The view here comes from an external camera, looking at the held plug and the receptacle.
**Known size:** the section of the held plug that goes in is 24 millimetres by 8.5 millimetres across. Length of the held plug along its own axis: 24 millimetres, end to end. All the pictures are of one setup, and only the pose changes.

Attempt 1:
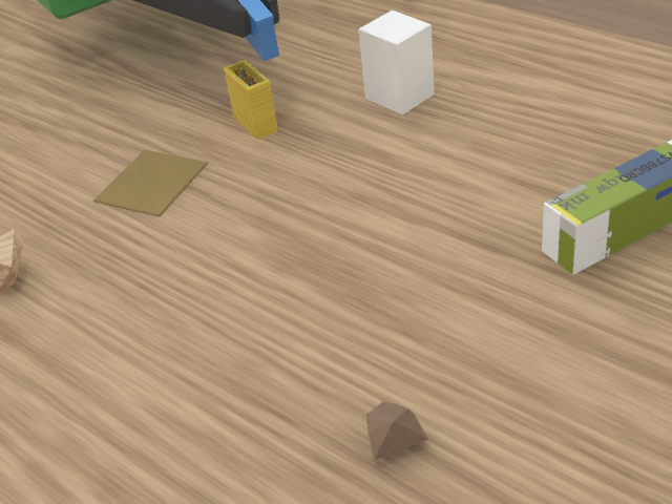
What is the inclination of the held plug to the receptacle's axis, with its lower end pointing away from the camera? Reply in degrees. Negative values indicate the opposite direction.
6
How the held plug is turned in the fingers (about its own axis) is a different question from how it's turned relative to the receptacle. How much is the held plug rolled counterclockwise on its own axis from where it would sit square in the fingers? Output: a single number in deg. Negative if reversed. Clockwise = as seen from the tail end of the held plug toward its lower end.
-9
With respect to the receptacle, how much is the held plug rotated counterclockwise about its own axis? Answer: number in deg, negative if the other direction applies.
-6
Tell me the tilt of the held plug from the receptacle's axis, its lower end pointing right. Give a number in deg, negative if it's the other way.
1
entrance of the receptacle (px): (246, 73)

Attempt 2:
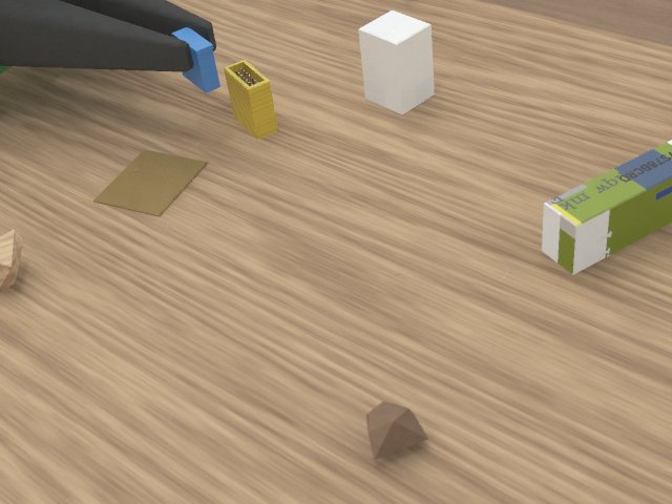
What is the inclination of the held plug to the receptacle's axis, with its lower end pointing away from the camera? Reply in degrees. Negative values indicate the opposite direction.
0
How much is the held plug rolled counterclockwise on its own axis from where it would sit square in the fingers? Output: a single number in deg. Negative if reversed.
-22
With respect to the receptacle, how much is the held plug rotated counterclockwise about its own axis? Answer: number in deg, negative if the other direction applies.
4
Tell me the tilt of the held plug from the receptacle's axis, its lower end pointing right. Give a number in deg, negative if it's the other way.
0
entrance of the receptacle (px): (246, 73)

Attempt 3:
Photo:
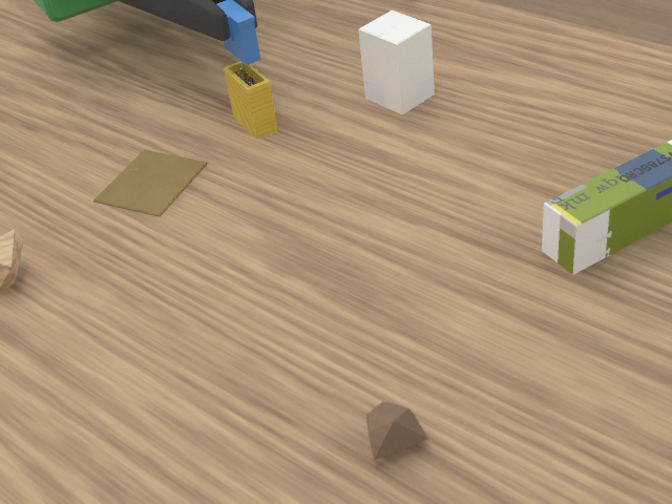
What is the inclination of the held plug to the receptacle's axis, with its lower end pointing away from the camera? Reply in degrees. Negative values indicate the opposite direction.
0
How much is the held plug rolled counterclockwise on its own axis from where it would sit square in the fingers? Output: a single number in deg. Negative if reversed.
0
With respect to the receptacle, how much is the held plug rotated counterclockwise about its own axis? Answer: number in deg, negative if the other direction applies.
0
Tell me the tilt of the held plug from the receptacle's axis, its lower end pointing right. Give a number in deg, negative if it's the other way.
0
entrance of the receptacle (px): (246, 73)

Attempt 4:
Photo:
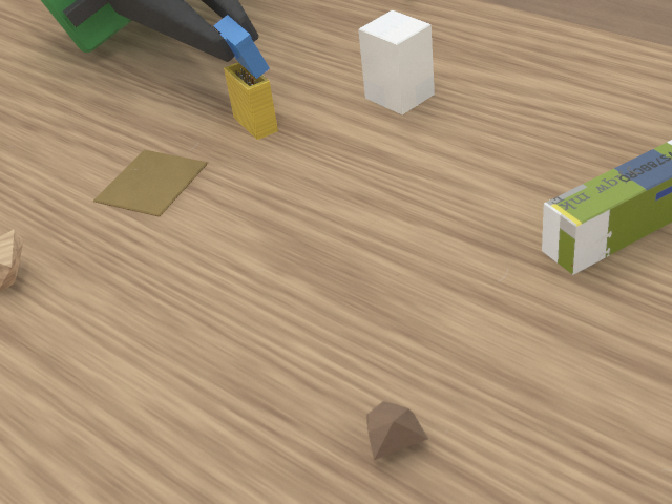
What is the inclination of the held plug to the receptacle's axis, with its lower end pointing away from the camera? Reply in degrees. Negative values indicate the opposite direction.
8
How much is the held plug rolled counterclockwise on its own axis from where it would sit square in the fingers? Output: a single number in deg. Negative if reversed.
0
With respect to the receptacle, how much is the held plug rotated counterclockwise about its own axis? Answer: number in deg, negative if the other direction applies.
-2
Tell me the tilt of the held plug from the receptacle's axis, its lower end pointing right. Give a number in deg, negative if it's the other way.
18
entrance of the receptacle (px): (246, 73)

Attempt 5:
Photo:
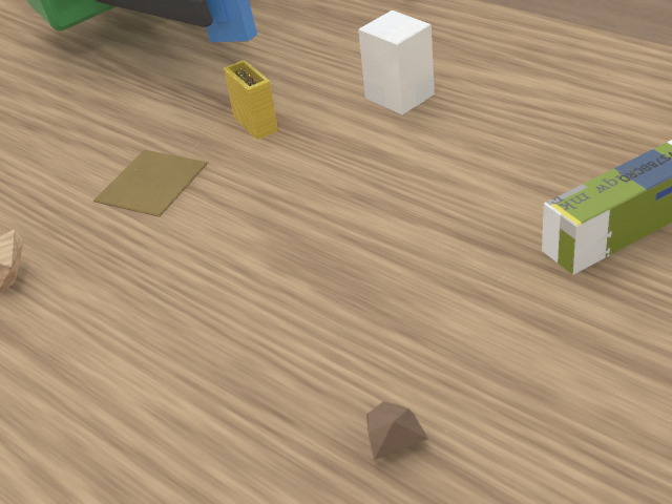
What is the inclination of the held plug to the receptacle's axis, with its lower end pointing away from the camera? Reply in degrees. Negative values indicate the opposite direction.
-11
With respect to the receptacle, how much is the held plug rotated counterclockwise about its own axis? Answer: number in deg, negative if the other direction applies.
31
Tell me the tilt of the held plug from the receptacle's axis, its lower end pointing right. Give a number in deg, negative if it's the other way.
4
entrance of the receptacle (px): (246, 73)

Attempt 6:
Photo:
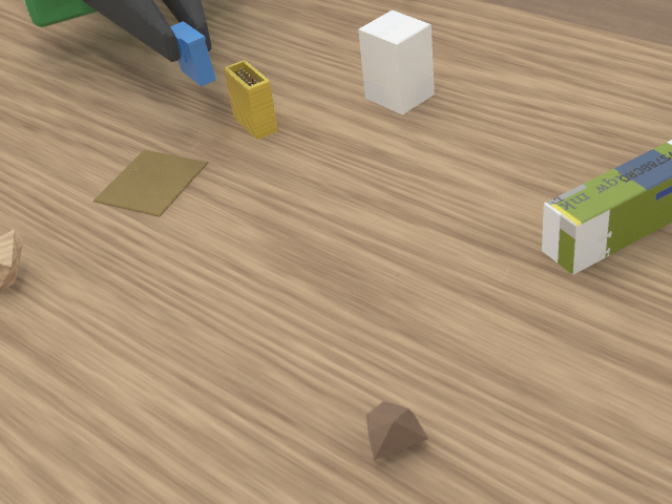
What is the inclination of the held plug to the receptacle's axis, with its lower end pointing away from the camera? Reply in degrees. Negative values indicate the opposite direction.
-3
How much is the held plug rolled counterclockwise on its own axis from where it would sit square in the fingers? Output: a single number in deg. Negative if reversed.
8
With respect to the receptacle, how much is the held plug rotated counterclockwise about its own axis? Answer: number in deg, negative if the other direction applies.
1
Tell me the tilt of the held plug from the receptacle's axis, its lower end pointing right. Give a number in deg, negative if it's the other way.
4
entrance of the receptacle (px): (246, 73)

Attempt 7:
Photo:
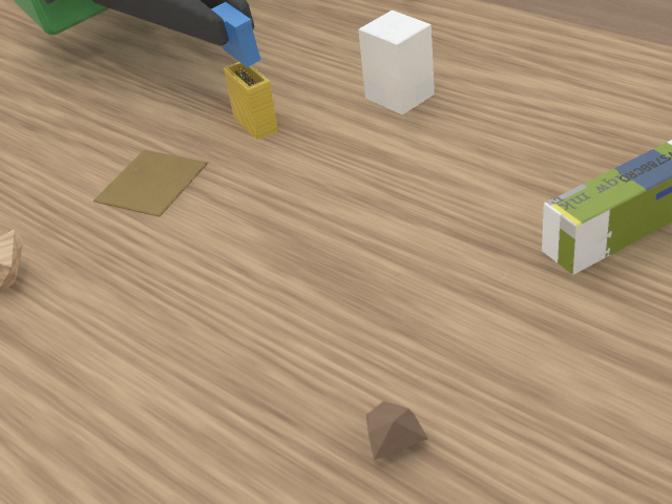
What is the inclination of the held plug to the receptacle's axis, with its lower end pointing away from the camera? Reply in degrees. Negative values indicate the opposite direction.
3
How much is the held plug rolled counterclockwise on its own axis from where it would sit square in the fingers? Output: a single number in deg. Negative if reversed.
0
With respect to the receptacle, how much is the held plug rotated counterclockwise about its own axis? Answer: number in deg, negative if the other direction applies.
3
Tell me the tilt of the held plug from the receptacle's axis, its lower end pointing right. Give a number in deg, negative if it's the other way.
5
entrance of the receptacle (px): (246, 73)

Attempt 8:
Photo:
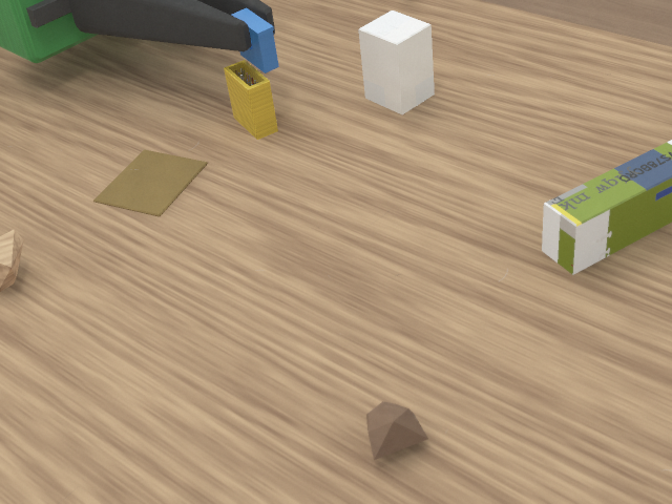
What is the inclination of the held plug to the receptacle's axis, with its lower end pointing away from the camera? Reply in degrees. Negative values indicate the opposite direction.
3
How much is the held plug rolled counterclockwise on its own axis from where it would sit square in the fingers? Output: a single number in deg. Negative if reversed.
-11
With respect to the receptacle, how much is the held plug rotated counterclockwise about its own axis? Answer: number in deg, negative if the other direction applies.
4
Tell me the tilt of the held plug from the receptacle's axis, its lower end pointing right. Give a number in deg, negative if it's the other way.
1
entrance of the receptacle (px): (246, 73)
